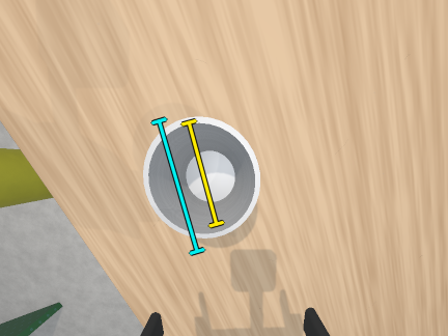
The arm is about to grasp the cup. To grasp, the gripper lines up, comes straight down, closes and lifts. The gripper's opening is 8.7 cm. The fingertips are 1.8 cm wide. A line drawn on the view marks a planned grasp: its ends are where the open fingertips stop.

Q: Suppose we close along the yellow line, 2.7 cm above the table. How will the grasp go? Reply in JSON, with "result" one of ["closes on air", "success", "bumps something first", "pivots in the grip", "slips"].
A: {"result": "success"}
